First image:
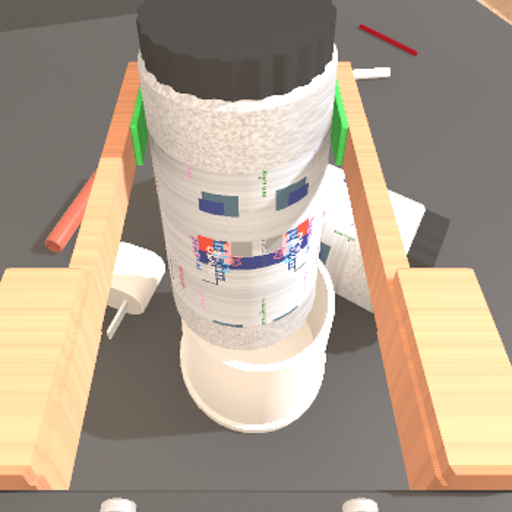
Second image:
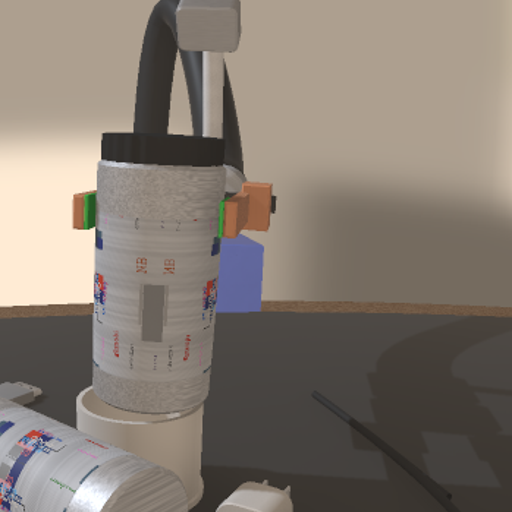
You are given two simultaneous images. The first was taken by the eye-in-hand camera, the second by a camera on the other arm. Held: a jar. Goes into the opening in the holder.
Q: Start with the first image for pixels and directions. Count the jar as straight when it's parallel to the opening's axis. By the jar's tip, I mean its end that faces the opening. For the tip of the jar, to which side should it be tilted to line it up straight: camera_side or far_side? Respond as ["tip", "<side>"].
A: ["tip", "far_side"]

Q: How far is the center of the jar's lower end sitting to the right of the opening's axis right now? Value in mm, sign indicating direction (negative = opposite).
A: -5.7

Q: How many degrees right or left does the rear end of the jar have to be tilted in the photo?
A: 3° right.

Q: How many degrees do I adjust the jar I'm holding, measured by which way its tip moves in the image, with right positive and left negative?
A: -3°
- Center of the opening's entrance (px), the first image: [257, 291]
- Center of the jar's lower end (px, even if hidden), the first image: [244, 283]
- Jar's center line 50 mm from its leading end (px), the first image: [241, 199]
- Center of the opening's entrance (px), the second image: [139, 398]
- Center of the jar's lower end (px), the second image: [150, 391]
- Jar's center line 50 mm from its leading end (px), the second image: [155, 295]
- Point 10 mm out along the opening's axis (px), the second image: [139, 380]
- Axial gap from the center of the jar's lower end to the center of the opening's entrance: 4.9 mm
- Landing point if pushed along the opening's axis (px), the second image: [150, 400]
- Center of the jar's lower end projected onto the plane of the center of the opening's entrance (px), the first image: [243, 290]

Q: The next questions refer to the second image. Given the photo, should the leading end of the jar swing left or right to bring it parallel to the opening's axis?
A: Right

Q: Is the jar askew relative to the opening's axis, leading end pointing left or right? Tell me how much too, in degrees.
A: Left, 2°

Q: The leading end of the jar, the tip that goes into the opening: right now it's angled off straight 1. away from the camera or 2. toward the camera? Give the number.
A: 1

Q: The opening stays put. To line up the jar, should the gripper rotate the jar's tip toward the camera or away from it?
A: Rotate the tip 3° toward the camera.
